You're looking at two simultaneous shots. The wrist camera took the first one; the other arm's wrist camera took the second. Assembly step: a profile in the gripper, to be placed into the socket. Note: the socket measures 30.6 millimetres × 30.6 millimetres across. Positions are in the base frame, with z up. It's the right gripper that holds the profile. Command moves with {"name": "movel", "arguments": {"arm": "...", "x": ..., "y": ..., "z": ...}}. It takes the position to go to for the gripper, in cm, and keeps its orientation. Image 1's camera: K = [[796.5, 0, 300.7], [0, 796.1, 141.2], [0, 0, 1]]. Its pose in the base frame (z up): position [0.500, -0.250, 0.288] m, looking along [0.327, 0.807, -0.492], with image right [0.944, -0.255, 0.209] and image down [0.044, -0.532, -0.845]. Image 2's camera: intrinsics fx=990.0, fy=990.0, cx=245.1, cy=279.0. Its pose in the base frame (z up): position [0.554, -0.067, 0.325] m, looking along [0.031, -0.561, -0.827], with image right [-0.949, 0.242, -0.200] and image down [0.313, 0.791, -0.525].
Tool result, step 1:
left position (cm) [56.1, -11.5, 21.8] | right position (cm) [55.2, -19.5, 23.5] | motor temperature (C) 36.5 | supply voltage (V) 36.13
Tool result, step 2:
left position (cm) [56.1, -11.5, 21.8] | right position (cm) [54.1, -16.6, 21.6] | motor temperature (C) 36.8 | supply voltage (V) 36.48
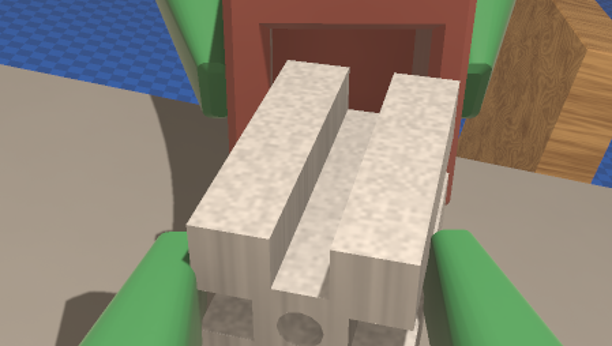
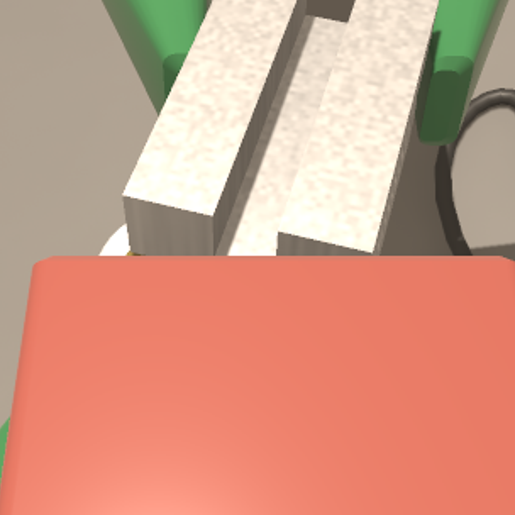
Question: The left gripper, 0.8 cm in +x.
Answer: {"name": "movel", "arguments": {"arm": "left", "x": 56.9, "y": -11.5, "z": 21.8}}
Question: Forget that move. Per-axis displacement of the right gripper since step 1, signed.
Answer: [-1.1, 2.9, -1.9]
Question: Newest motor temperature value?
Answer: 36.8 C
